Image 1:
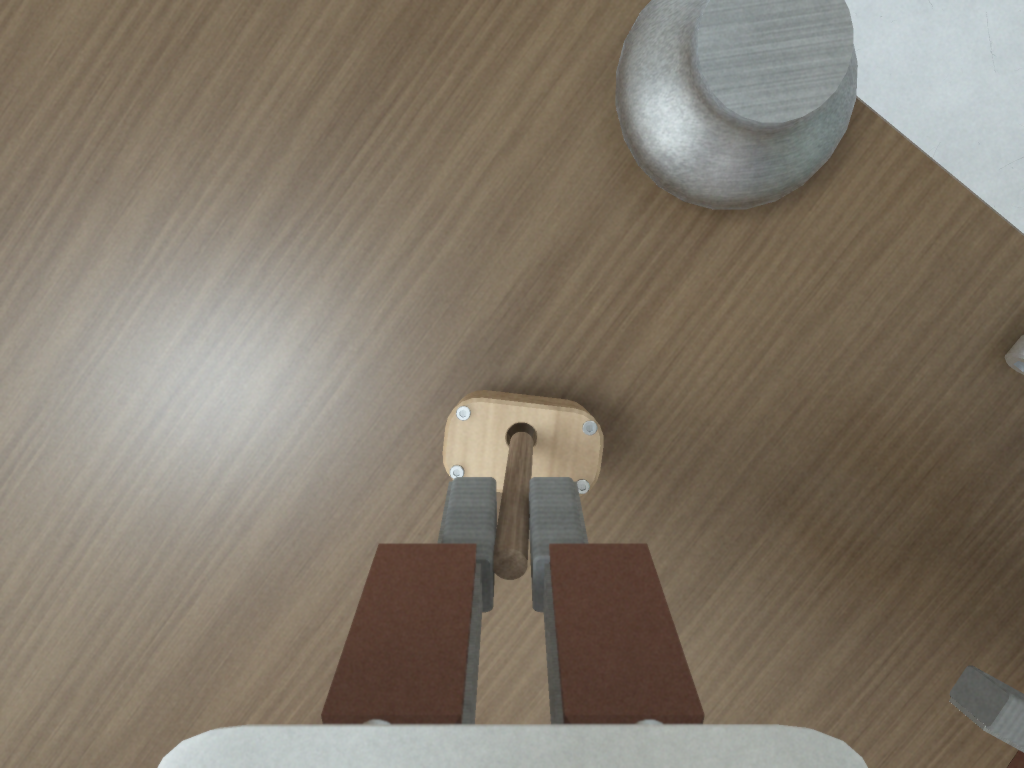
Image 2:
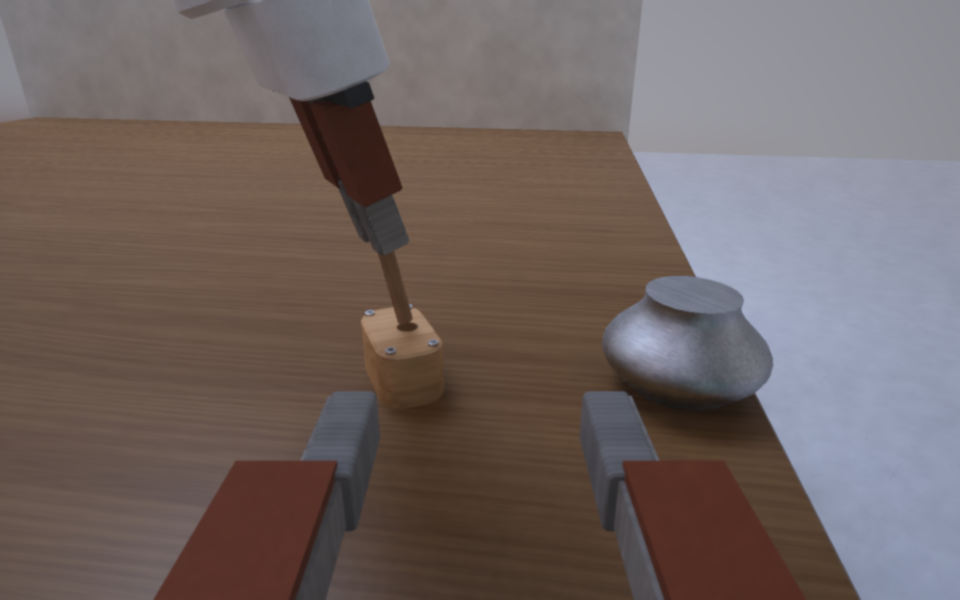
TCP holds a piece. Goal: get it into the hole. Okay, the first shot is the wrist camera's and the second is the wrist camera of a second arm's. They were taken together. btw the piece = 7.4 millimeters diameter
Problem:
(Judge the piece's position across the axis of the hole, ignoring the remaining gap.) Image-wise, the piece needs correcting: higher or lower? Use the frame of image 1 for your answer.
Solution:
Higher

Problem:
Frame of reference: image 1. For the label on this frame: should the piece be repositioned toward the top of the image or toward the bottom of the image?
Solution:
Top

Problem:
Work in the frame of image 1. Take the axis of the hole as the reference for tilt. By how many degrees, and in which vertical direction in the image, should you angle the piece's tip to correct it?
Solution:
11° down

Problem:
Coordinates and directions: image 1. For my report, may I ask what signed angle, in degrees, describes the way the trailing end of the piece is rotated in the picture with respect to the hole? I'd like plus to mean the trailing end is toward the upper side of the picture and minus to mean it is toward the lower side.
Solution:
-11°

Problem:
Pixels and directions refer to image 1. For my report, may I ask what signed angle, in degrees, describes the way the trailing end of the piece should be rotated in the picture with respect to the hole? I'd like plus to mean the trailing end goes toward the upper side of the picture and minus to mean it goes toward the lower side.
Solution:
+11°

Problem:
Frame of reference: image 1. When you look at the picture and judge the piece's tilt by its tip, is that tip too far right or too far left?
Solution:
The tip is too far right.

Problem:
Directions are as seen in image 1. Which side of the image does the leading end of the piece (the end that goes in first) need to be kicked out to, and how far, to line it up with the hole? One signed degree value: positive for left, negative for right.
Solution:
3°
